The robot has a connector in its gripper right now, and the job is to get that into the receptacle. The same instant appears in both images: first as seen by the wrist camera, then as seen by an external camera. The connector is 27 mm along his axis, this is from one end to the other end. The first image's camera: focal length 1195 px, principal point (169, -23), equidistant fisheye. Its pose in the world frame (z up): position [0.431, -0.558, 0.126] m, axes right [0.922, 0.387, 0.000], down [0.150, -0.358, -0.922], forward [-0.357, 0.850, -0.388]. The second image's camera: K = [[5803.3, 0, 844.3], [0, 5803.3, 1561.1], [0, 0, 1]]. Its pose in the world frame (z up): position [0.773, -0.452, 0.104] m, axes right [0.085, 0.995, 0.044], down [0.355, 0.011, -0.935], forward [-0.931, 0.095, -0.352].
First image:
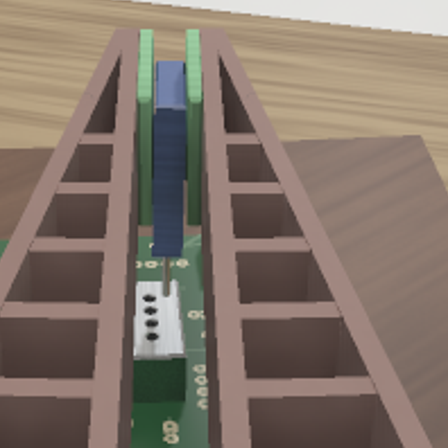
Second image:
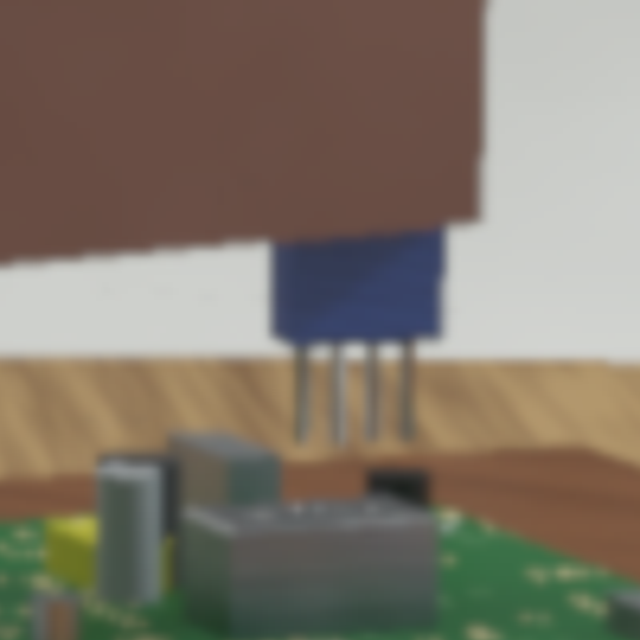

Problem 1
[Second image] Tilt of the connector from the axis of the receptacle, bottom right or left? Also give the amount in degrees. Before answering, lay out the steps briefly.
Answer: Bottom at (354, 442)
10 mm back along its center line: (357, 290)
If it were straight, that would be at (356, 290)
The difference has a component of 1.2 px right
At about 15.26 px/mm, that's 1.2 / 15.26 = 0.1 mm
Its top leans asin(0.1 / 10) = 1° that way, so its bottom points left
So: 1° left
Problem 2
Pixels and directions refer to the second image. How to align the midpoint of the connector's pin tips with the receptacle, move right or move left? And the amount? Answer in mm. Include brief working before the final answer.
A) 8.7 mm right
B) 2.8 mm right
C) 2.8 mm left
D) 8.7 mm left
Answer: Bottom at (354, 442), receptacle at (311, 511)
Gap along the axis ≈ 4.8 mm
Pushed straight in, it lands at (353, 514)
Its miss has a component of 42.1 px right
Scale that way ≈ 15.04 px/mm
Offset = 42.1 / 15.04 = 2.8 mm
So: C
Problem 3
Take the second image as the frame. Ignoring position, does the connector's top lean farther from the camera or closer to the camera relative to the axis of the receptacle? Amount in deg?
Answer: 1° closer
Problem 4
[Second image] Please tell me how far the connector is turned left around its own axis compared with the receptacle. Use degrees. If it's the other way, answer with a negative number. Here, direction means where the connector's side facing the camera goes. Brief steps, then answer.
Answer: Across its bottom, its midline runs from (294, 445) to (412, 439)
Matched to the receptacle, that would run from (296, 445) to (411, 439)
So it's rolled about 3° left
So: 3
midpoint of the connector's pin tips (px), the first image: (166, 275)
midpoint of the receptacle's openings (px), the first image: (150, 316)
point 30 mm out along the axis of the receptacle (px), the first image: (148, 108)
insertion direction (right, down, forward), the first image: [0.00, 0.92, 0.39]
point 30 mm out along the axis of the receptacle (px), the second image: (316, 50)
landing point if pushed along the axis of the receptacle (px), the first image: (166, 305)
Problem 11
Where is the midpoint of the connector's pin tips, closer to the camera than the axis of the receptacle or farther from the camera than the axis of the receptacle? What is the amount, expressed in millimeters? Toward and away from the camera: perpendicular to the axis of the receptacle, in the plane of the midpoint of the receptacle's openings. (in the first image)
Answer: 2.2 mm farther
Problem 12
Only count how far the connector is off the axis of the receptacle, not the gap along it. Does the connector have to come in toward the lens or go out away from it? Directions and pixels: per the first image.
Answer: in
